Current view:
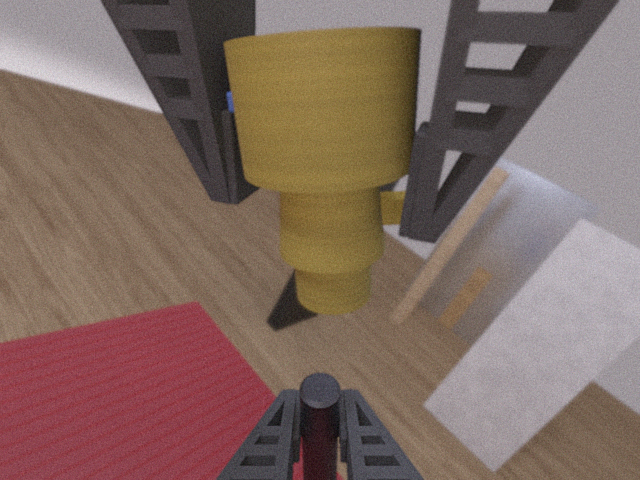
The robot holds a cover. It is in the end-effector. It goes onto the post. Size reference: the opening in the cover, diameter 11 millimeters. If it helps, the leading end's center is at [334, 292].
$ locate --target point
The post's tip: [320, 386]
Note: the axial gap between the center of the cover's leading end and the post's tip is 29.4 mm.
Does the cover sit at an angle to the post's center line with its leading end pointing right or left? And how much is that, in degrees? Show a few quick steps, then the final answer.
Leading end at [334, 292]
30 mm back along its center line: [326, 138]
If it were straight, that would be at [338, 139]
The difference has a component of 11.3 px left
At about 6.26 px/mm, that's 11.3 / 6.26 = 1.8 mm
Its tail end leans asin(1.8 / 30) = 3° that way, so its leading end points right
Final answer: Right, 3 degrees
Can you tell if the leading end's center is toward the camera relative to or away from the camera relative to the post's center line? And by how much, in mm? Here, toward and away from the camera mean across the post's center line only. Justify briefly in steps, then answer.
Leading end at [334, 292], post at [320, 386]
Gap along the axis ≈ 29.4 mm
Pushed straight on, it lands at [332, 391]
Its miss has a component of 4.0 px toward the camera
Scale that way ≈ 3.54 px/mm
Offset = 4.0 / 3.54 = 1.1 mm
Final answer: Toward, 1.1 mm
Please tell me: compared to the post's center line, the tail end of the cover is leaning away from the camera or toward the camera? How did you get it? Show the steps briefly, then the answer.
If it were straight, the cover would be seen about 53° from end-on
It's seen about 55° from end-on
Its tail end leans 55 - 53 = 2° away from the camera, so its leading end points toward the camera
Final answer: Away
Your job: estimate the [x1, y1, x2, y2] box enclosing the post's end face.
[302, 372, 337, 402]
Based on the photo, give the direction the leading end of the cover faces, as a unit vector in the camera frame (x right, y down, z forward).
[0.06, 0.90, 0.44]
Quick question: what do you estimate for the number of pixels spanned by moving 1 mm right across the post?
4.1
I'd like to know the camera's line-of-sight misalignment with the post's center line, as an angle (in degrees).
38 degrees
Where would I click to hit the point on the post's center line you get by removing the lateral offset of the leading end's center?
[320, 288]
